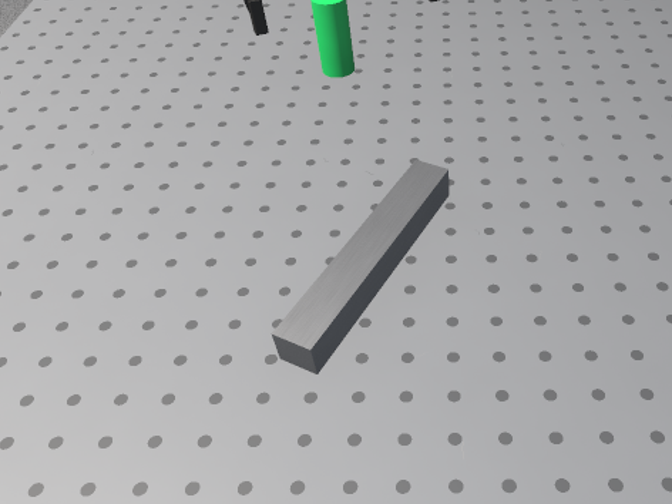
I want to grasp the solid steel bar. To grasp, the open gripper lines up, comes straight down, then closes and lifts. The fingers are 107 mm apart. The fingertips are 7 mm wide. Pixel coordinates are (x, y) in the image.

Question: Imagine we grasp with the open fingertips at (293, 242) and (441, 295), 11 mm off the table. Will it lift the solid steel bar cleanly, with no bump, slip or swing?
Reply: Yes.
